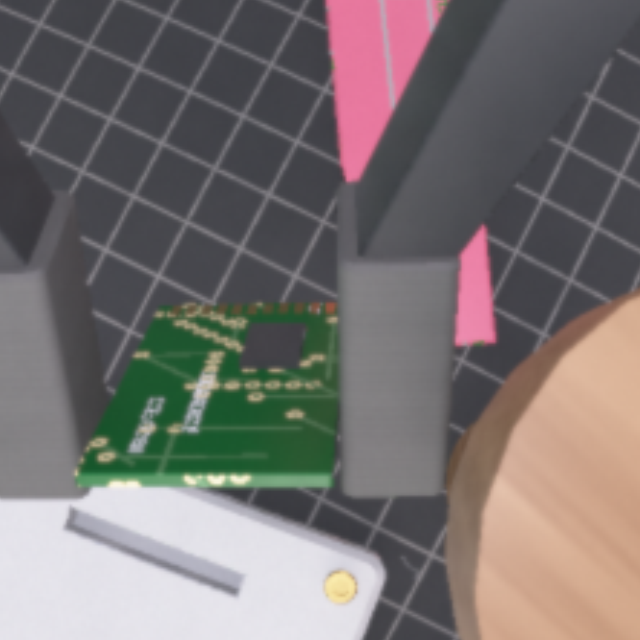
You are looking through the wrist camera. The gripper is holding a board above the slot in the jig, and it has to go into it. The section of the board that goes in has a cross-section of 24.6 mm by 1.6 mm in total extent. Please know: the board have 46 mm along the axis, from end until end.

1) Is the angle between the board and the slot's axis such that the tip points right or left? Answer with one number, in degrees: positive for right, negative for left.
2
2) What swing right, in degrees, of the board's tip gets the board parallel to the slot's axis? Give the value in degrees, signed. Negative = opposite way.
-2
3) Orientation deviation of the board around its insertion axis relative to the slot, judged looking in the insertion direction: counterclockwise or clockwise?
counterclockwise
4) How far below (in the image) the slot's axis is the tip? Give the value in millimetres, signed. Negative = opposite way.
-32.9
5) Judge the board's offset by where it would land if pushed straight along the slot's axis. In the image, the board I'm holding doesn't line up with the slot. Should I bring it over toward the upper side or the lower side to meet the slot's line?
lower
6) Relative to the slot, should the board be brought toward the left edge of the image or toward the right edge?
It should be brought toward the left edge.
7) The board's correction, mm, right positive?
-14.7 mm
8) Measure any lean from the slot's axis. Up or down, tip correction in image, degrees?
Down 26°
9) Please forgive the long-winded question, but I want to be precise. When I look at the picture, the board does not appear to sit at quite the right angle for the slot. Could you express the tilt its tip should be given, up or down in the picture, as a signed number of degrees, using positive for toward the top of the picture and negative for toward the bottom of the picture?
-26°
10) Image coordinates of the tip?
x=252, y=308
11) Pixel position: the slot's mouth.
x=152, y=551
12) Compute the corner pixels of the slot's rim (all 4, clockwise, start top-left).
x=70, y=506, x=244, y=574, x=236, y=596, x=63, y=528
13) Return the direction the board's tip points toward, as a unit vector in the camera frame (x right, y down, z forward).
[0.05, -0.45, 0.89]
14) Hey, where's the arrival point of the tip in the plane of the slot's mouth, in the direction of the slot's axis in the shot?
x=257, y=314
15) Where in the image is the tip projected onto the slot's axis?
x=142, y=558
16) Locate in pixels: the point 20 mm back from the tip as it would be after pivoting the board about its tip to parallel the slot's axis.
x=237, y=290
